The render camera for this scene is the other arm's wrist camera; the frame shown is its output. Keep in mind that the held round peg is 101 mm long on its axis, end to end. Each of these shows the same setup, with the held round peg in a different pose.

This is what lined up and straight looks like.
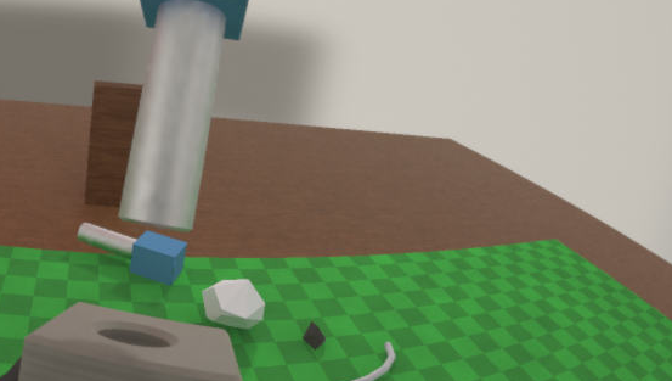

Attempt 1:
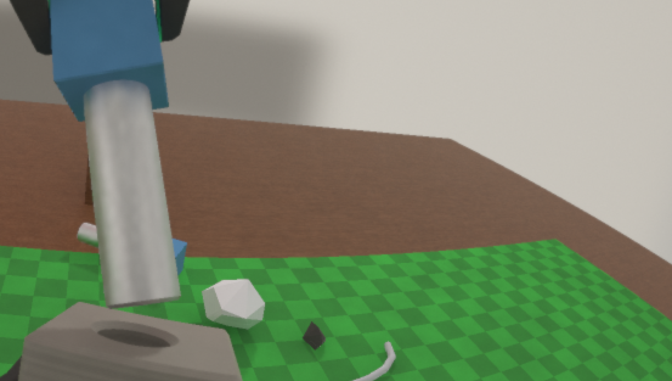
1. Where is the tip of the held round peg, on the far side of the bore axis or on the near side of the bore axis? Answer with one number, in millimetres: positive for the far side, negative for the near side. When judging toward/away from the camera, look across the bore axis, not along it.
-1.7
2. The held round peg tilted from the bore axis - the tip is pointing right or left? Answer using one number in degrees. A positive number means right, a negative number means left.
+18.2
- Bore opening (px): x=135, y=333
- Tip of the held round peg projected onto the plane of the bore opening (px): x=138, y=335

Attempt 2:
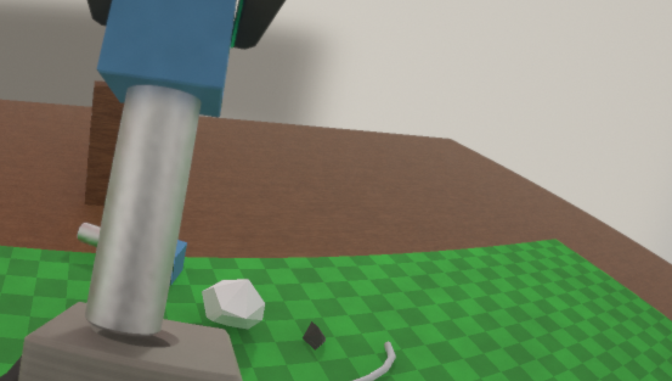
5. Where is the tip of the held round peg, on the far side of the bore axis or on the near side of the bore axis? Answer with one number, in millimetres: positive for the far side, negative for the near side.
-5.0
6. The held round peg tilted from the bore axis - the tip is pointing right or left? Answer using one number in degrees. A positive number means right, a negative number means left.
0.0
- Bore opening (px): x=135, y=333
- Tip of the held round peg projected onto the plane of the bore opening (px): x=120, y=335

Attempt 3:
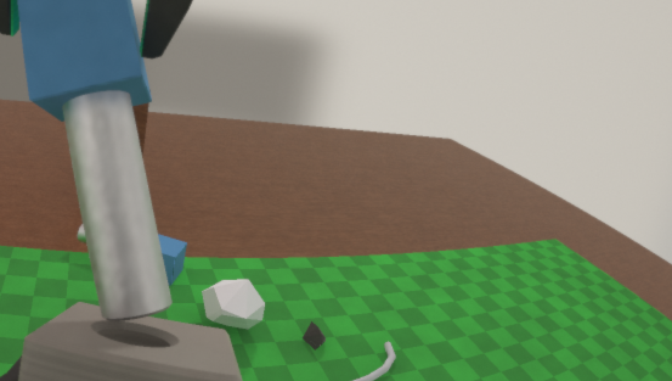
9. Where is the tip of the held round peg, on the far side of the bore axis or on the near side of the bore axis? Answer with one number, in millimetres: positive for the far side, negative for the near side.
+5.2
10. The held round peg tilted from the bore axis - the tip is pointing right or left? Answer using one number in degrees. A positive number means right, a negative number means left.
+21.7
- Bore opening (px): x=135, y=333
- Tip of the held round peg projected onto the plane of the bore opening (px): x=134, y=328

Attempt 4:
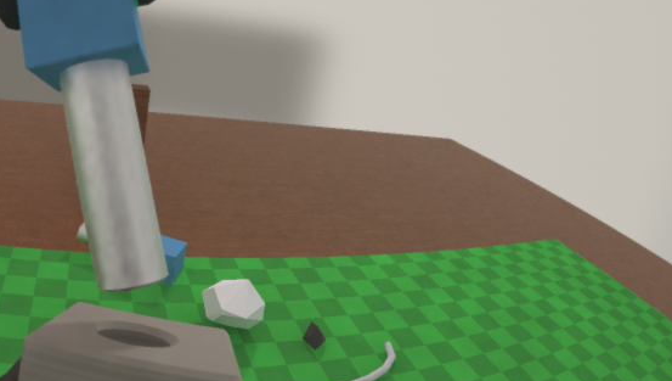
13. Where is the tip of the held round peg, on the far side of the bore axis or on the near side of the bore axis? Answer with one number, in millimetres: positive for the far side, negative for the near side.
+4.7
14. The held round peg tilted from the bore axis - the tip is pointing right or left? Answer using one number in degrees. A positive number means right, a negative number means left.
+21.4
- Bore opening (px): x=135, y=333
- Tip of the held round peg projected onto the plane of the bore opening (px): x=125, y=327
